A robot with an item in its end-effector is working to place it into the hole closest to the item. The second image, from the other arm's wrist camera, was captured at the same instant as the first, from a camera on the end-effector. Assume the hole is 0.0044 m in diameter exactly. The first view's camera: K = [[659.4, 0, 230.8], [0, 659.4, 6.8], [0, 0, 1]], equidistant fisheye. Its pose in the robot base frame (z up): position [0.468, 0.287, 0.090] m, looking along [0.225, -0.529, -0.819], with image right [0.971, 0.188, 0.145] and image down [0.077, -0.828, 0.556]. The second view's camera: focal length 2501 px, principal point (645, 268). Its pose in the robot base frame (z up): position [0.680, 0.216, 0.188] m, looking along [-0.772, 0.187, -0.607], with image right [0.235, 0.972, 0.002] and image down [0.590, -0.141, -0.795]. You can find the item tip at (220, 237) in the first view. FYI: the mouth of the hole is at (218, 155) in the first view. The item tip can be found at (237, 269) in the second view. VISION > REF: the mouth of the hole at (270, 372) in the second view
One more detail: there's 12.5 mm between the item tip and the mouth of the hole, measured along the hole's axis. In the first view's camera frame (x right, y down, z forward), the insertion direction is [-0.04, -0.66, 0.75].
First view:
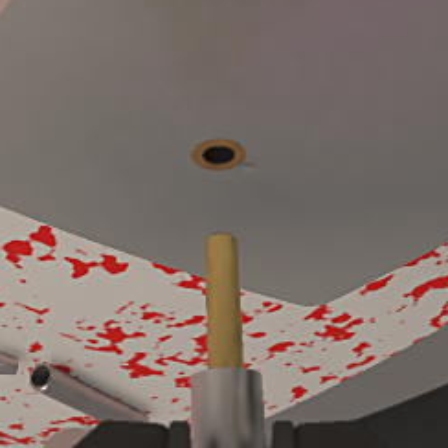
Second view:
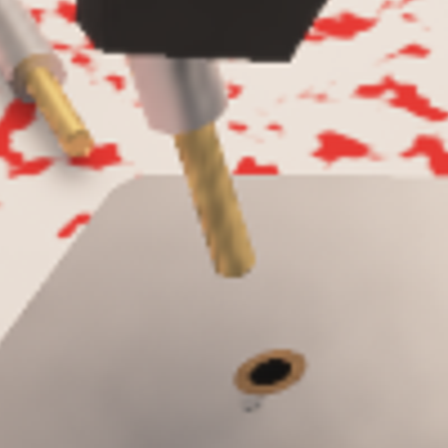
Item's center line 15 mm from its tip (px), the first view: (225, 352)
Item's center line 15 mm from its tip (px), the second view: (196, 138)
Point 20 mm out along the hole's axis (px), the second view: (218, 205)
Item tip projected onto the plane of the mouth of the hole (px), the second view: (268, 372)
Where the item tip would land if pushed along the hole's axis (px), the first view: (217, 155)

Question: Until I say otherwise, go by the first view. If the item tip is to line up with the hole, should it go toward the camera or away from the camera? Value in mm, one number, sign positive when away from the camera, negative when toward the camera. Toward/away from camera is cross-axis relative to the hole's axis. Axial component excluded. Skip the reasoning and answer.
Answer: -0.1
